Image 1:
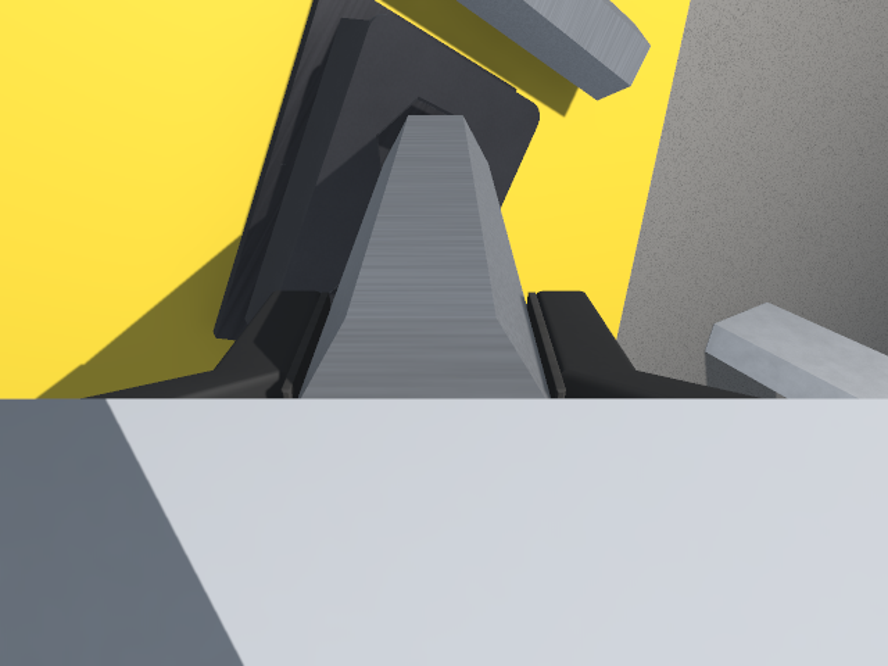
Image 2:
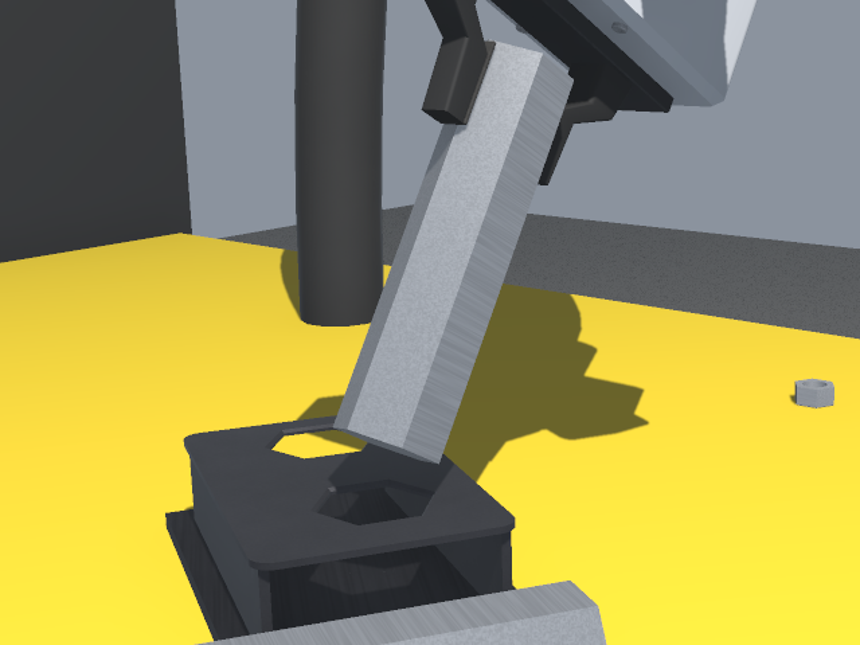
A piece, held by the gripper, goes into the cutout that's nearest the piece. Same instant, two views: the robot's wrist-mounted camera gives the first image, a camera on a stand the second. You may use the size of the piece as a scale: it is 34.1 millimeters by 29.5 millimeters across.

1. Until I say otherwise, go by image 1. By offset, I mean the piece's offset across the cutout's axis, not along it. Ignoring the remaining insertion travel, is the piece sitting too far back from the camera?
No.
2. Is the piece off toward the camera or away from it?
toward
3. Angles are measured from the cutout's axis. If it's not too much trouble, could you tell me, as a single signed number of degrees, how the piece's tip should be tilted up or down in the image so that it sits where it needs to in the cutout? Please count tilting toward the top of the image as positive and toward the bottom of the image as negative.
-13.4°
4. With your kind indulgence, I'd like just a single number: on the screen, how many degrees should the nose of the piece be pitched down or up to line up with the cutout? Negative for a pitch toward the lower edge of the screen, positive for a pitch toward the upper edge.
-13.4°
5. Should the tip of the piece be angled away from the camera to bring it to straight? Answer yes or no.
no
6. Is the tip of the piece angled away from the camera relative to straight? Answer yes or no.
yes
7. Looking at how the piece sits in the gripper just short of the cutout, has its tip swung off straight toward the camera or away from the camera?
Its tip has swung 27.6° away from the camera.
